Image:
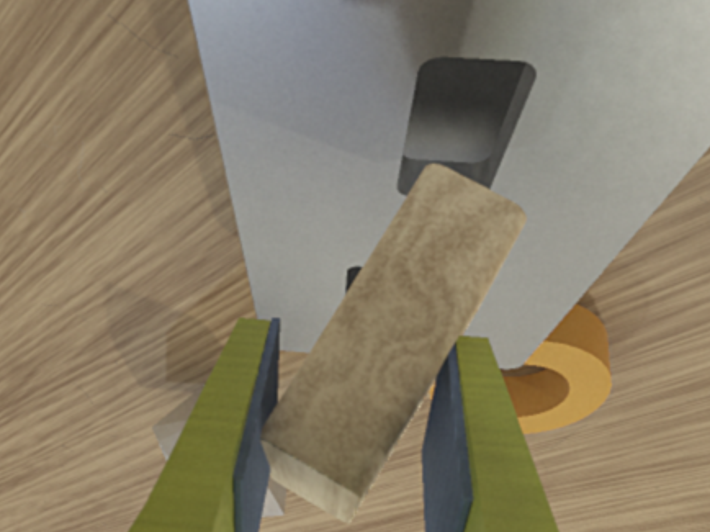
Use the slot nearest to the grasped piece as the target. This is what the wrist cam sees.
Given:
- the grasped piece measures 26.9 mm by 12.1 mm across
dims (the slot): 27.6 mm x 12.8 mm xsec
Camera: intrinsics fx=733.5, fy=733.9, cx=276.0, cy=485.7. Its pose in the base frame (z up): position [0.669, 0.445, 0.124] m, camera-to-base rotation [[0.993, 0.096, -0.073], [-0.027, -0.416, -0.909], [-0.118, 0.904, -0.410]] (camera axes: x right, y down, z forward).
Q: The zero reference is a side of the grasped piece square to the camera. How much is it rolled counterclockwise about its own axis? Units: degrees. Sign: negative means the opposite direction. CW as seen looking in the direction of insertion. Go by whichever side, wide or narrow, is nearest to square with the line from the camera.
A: 5
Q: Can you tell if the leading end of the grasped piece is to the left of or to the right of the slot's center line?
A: Right
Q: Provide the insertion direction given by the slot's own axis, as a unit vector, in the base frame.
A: [0.00, 0.27, -0.96]
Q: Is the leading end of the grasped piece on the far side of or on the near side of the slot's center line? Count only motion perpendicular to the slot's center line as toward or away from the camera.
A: Near side
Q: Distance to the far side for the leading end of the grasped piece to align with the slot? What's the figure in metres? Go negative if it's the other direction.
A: 0.001
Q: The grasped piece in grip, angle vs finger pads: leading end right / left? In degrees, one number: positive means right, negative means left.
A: 25
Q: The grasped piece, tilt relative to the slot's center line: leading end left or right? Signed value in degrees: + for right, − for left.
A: 25
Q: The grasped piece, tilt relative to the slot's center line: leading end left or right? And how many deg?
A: 25° right
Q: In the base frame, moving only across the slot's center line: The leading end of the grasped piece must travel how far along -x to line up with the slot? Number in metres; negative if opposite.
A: 0.001
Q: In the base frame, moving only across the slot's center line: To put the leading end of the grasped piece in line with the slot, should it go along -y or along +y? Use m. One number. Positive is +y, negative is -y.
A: -0.001
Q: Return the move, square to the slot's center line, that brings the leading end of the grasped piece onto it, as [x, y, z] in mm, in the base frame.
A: [-0.6, -1.1, -0.3]
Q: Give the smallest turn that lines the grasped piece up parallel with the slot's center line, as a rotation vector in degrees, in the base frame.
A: [0, 24, 7]
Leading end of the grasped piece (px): [455, 246]
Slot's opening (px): [457, 139]
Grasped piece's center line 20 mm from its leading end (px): [370, 384]
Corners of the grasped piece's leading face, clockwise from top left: [427, 156], [532, 210], [476, 313], [399, 272]
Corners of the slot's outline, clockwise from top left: [420, 55], [542, 61], [484, 201], [394, 195]
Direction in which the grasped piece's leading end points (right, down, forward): [0.52, -0.85, 0.10]
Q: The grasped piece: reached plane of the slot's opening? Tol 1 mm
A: No
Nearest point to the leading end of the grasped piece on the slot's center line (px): [448, 250]
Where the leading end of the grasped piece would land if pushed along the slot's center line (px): [463, 133]
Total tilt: 25°
